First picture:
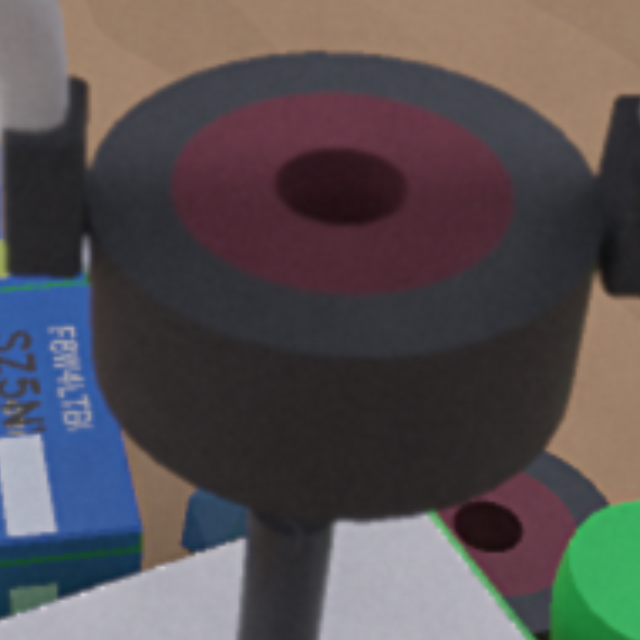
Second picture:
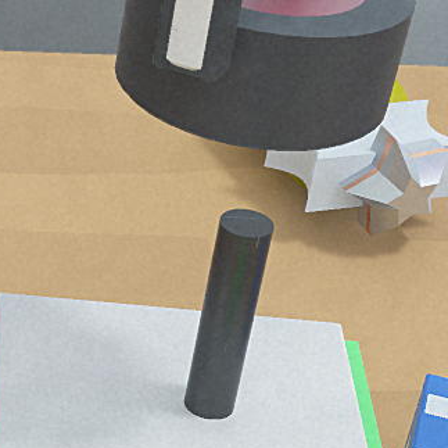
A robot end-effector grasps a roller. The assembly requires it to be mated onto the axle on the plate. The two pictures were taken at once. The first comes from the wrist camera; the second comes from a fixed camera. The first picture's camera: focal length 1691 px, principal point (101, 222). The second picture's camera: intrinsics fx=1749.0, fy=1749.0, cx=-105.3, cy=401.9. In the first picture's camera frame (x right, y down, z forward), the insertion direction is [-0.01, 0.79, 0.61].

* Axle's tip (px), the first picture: (293, 502)
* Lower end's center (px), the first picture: (328, 352)
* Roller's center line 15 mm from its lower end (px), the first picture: (338, 221)
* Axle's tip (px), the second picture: (246, 222)
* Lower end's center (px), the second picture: (248, 88)
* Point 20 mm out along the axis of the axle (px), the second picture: (269, 116)
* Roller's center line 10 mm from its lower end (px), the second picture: (261, 30)
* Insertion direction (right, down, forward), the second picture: [-0.06, 0.79, 0.61]
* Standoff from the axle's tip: 24 mm
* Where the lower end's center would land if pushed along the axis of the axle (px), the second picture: (223, 218)
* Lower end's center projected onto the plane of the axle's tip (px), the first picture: (305, 531)
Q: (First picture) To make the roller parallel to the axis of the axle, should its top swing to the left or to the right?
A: Right
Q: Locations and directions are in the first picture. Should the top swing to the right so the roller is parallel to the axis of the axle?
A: Yes
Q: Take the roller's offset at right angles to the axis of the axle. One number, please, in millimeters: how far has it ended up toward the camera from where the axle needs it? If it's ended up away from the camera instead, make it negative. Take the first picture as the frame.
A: +4 mm
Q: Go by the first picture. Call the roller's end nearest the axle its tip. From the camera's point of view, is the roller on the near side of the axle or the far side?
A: The near side.
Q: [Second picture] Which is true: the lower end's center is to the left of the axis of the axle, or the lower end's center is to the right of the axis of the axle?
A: Left
